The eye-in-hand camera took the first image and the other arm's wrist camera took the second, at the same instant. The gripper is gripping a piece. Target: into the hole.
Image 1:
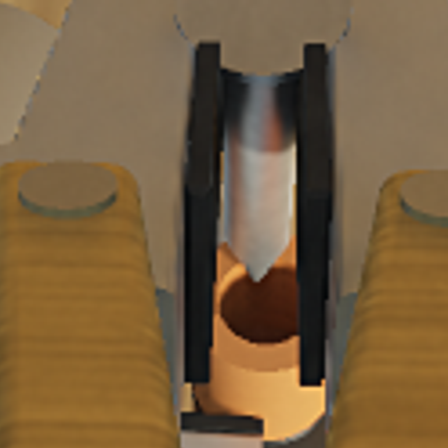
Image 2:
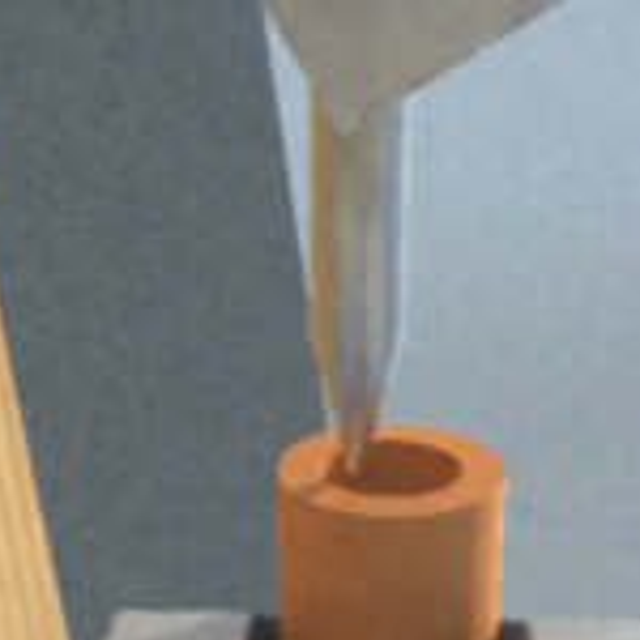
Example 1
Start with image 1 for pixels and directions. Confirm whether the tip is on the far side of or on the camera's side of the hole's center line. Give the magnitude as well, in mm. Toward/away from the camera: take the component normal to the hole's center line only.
Far side, 1.8 mm
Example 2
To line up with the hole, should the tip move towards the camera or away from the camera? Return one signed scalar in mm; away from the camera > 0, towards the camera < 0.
-1.8
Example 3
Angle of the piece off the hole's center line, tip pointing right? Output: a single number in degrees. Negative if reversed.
0.0
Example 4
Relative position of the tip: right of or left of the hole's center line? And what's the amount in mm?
Left, 0.7 mm
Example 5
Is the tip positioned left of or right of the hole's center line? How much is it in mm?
Left, 0.7 mm
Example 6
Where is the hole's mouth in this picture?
(266, 300)
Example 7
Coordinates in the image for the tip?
(256, 276)
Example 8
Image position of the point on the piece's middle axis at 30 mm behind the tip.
(262, 45)
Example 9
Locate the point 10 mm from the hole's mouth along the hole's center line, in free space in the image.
(268, 234)
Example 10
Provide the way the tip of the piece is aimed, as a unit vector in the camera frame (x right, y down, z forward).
[0.00, 0.42, 0.91]
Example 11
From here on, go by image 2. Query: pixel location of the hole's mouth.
(391, 468)
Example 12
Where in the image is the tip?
(355, 471)
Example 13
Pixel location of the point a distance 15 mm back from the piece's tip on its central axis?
(359, 155)
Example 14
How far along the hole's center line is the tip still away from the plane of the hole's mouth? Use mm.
0.2 mm
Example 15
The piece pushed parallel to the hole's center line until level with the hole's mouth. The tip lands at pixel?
(355, 474)
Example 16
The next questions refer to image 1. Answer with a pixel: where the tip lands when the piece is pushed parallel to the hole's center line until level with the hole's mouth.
(256, 277)
